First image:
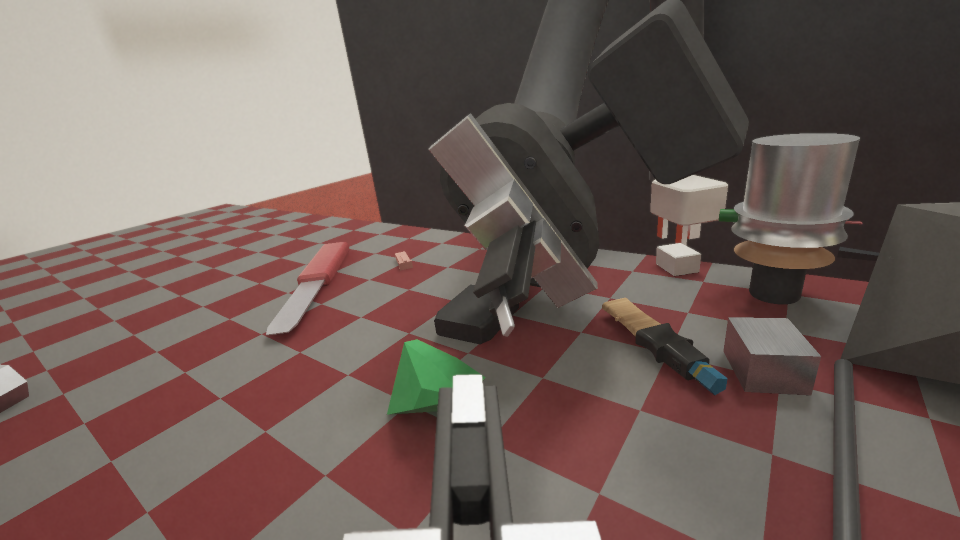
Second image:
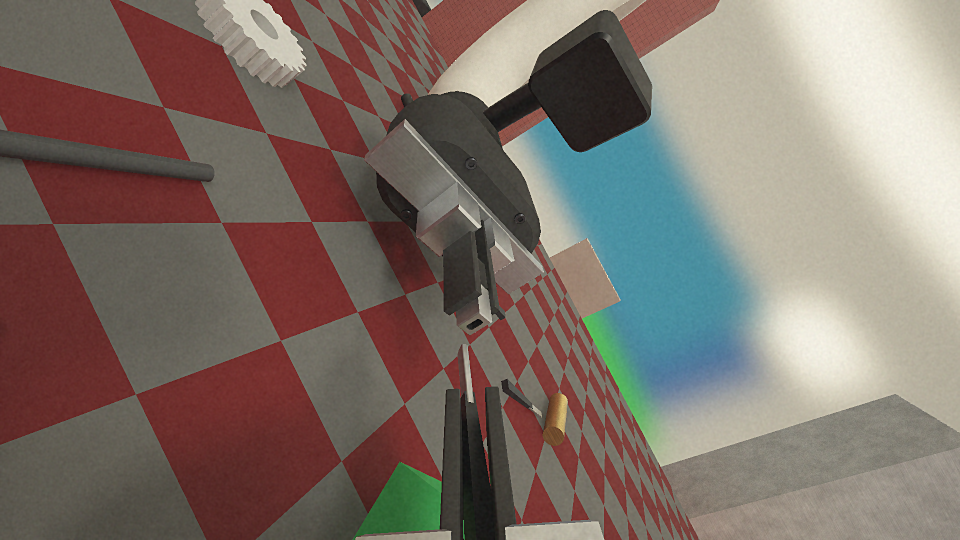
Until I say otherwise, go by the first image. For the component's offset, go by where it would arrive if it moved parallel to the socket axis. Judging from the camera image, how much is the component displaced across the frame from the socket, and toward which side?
12 mm toward the right
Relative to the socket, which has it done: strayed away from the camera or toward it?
toward
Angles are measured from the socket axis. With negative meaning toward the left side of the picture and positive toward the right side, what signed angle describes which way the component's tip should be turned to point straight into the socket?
-3°
